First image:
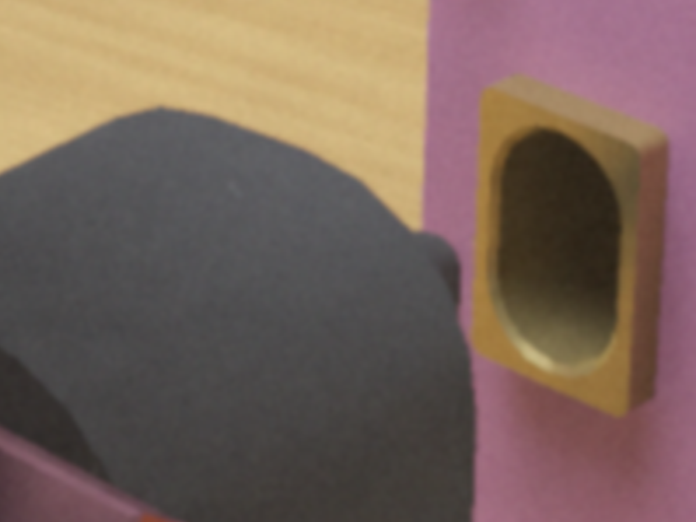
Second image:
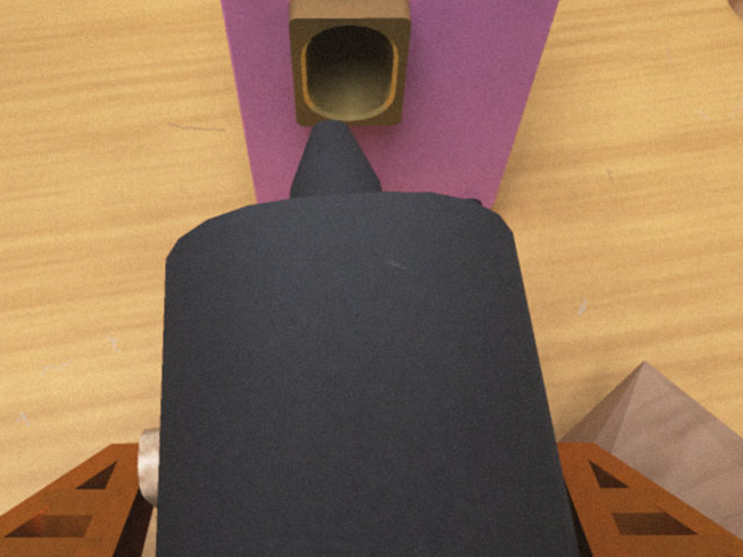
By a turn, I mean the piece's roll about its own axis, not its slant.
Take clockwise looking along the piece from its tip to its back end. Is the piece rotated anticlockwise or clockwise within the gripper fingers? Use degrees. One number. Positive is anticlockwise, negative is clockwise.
0
